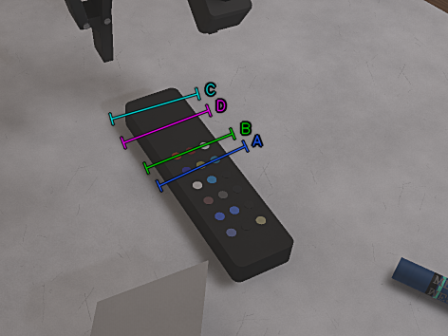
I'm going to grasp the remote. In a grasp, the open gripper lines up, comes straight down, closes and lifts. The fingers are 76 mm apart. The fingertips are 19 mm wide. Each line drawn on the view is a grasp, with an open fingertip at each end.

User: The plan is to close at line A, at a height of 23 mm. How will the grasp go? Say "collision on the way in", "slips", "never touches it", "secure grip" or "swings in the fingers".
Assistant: never touches it
